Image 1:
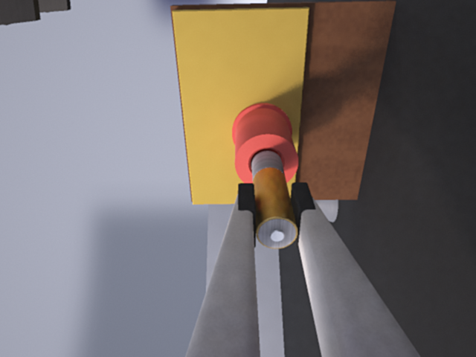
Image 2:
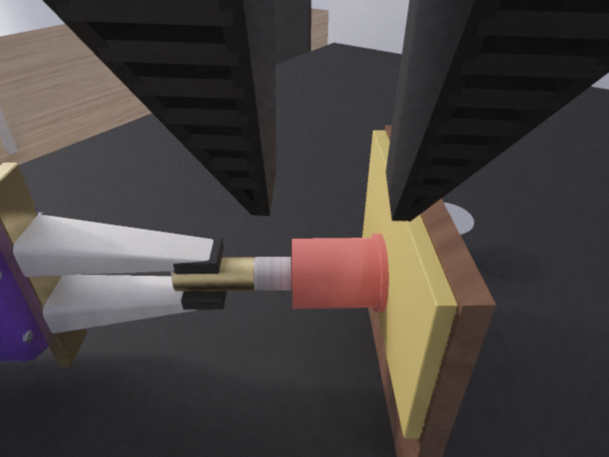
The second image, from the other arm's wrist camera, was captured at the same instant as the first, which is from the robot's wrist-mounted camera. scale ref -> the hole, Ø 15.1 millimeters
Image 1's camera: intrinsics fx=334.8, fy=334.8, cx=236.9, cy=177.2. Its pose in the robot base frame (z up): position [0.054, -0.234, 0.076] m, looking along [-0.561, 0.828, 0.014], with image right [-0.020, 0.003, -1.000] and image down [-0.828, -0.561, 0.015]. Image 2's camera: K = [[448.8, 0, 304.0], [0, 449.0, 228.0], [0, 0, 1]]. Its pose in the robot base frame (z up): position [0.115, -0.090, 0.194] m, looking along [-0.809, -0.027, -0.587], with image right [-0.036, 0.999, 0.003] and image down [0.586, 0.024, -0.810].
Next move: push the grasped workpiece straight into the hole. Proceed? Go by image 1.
Yes. It's lined up and straight, so slide it straight in.

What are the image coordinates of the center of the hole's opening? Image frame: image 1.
(266, 163)

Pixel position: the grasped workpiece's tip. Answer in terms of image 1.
(266, 164)

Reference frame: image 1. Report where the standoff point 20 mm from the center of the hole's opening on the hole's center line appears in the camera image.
(269, 186)

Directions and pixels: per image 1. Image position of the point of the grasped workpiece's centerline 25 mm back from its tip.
(271, 193)

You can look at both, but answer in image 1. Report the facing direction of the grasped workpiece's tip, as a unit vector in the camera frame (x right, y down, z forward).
[0.01, -0.51, 0.86]

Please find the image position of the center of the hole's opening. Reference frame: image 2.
(292, 273)

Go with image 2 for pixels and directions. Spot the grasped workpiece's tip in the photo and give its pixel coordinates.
(292, 273)

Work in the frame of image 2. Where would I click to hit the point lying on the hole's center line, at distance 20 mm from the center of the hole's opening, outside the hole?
(245, 274)

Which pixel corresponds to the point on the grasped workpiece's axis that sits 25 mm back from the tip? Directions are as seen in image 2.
(234, 274)

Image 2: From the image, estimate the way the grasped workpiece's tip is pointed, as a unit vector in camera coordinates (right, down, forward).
[1.00, -0.01, 0.02]

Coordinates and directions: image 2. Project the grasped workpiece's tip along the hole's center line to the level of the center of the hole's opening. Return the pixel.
(292, 273)

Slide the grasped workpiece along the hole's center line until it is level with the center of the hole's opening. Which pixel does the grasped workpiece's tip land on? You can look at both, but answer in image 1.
(266, 164)

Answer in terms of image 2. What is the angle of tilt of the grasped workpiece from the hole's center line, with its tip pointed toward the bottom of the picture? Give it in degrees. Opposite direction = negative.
0
